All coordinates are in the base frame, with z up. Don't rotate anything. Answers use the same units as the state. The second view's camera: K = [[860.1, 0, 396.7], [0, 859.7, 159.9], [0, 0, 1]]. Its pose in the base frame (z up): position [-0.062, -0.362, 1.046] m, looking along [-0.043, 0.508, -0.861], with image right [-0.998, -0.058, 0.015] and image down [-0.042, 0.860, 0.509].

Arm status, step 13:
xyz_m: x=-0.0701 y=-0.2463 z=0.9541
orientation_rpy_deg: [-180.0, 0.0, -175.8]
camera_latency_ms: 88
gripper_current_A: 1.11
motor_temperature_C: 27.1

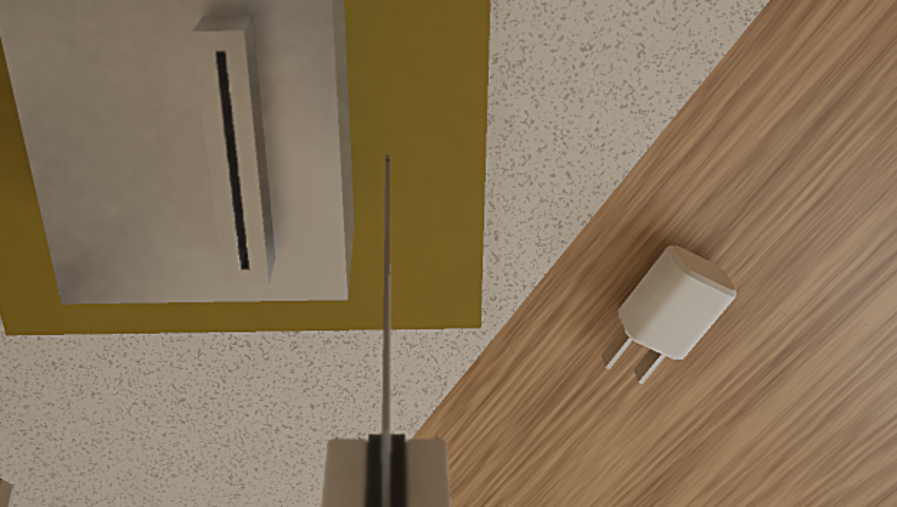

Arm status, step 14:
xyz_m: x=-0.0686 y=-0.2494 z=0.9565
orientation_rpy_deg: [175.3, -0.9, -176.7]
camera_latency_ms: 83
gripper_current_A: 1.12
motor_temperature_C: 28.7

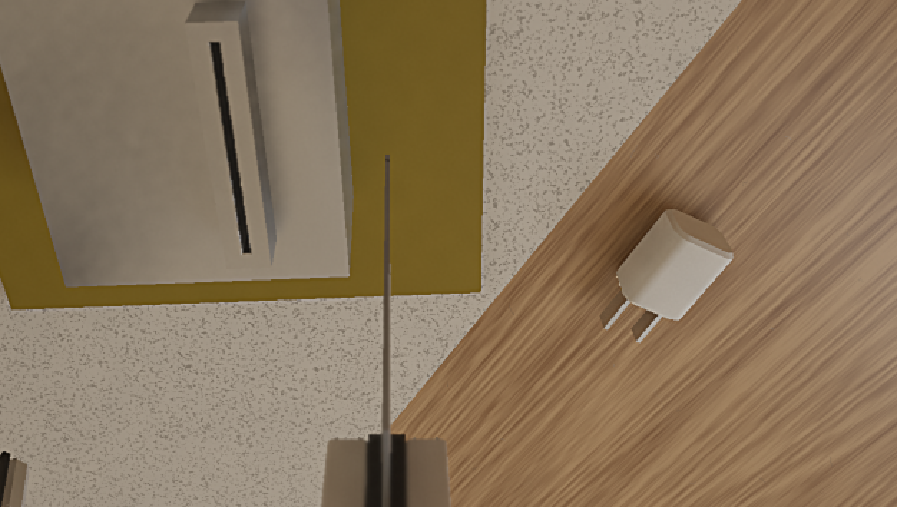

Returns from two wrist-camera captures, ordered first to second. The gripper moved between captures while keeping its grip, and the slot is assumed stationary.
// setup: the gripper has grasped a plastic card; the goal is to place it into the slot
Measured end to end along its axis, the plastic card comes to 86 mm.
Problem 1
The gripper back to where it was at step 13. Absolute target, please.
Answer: x=-0.0701 y=-0.2463 z=0.9541

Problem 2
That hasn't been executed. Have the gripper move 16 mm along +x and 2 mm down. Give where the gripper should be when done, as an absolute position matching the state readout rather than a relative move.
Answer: x=-0.0526 y=-0.2494 z=0.9545
